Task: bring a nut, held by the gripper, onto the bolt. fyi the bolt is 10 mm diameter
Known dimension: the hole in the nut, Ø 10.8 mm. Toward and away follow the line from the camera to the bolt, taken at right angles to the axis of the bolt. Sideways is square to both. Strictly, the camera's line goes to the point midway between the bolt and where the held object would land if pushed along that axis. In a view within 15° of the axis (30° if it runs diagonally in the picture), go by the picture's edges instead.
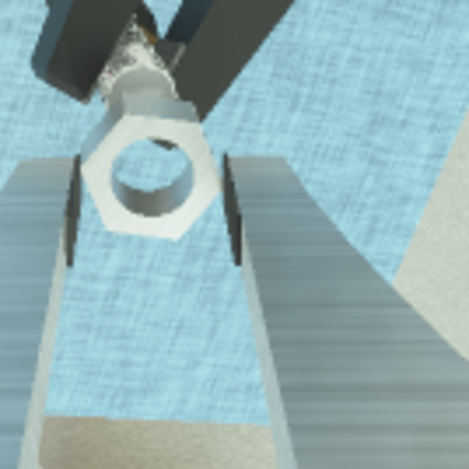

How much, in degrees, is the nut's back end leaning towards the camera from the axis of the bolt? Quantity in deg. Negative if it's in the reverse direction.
3
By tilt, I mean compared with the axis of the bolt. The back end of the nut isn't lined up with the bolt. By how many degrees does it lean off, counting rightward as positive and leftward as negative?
-6°
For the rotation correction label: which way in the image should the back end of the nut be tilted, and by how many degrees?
Right, 6°
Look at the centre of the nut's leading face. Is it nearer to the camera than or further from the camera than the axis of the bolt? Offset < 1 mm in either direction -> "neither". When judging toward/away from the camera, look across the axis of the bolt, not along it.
Further
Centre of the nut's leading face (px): [148, 153]
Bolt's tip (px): [141, 98]
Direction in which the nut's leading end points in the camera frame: [-0.01, -0.27, 0.96]
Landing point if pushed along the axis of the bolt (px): [144, 144]
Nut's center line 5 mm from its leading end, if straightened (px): [154, 167]
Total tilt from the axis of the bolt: 7°
